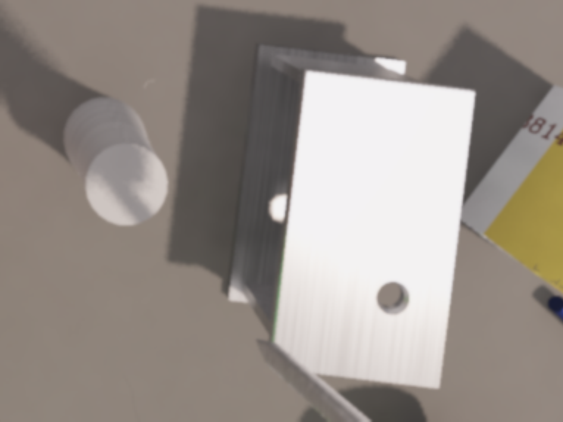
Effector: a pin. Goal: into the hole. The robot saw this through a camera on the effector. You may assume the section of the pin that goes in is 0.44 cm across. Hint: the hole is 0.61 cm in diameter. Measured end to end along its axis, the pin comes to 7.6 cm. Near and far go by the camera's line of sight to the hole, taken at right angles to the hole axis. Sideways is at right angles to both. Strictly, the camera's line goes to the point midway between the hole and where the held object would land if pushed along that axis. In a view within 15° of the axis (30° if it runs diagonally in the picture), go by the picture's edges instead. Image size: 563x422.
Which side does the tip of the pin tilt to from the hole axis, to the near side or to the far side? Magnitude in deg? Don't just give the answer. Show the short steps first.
If it were straight, the pin would be seen about 37° from end-on
It's seen about 31° from end-on
Its rear end leans 37 - 31 = 6° to the near side, so its tip points to the far side
Answer: far side, 6°
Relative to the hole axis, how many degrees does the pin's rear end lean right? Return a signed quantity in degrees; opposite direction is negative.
12
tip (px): [257, 340]
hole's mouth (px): [393, 298]
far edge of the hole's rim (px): [401, 308]
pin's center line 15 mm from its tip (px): [296, 375]
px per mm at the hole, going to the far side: 4.5
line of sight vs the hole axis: 40°
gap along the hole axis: 13.7 mm
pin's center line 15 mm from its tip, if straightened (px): [289, 394]
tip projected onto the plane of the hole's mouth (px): [233, 300]
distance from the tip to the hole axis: 35.8 mm
